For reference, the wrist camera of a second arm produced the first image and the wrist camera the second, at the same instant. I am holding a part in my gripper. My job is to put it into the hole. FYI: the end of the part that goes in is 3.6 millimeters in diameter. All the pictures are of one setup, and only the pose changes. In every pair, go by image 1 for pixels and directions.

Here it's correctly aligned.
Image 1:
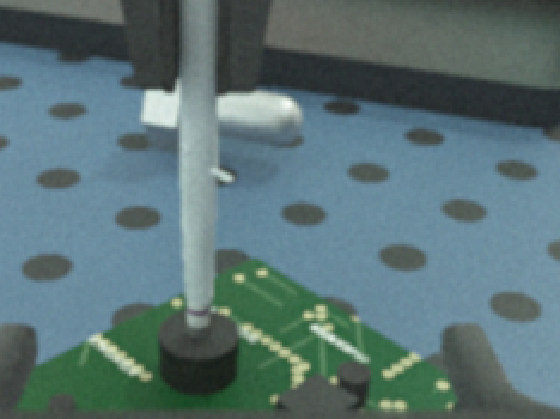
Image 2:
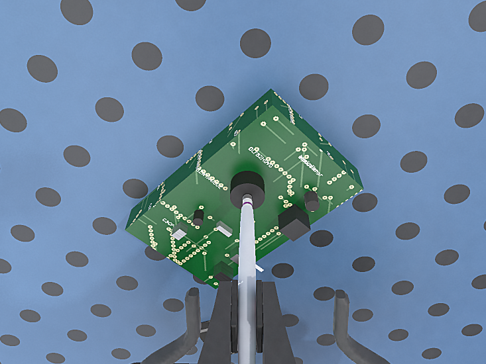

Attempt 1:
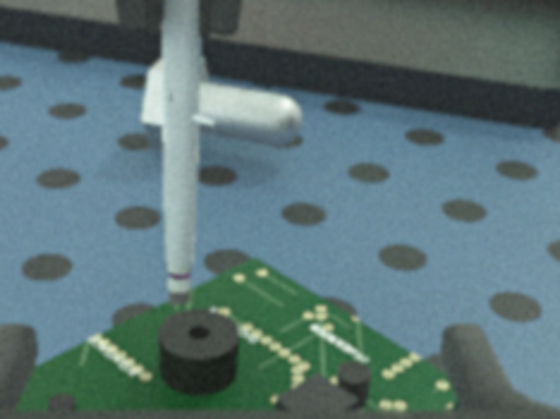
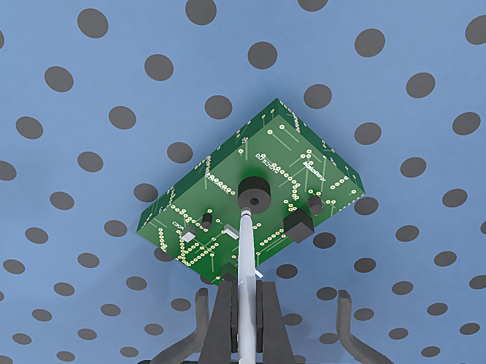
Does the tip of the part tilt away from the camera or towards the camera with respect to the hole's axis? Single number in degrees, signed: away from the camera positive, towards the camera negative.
-8
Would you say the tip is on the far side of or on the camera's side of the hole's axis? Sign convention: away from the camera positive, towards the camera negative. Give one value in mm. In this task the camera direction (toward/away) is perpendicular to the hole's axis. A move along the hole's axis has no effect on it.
0.8
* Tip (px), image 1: [179, 300]
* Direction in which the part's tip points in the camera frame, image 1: [-0.04, 0.88, 0.47]

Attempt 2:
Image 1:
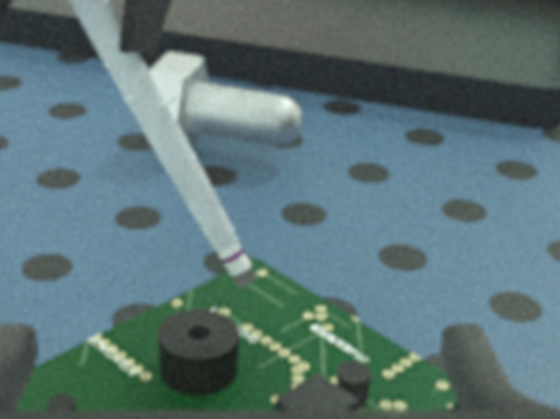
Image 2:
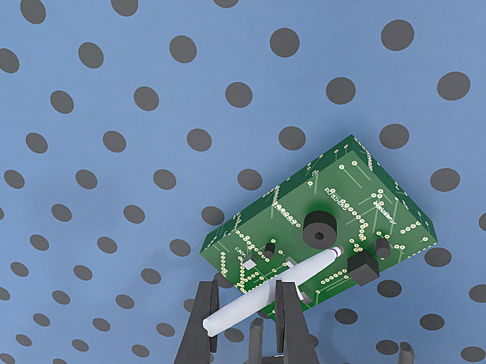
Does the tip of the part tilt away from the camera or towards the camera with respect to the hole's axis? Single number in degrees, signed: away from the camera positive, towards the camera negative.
-18
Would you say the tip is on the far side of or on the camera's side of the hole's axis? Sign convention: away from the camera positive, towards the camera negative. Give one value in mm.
2.0
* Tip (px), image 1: [247, 281]
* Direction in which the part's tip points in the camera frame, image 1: [0.47, 0.83, 0.29]
